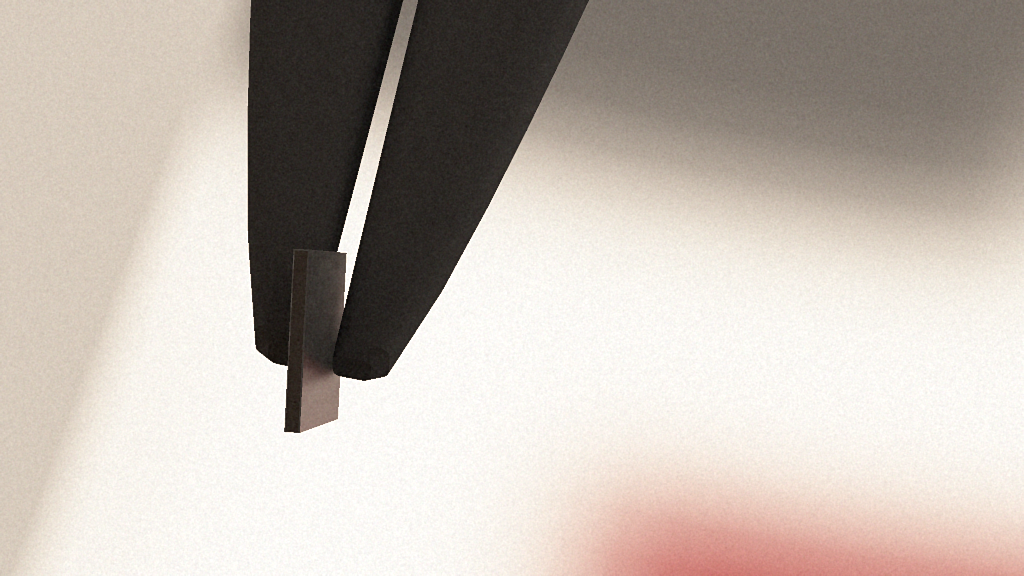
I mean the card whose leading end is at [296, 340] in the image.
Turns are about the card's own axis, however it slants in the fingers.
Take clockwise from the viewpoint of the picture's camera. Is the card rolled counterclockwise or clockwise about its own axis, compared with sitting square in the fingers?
counterclockwise
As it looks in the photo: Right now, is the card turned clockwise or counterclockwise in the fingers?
counterclockwise
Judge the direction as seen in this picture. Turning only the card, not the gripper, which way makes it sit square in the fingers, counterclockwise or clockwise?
clockwise
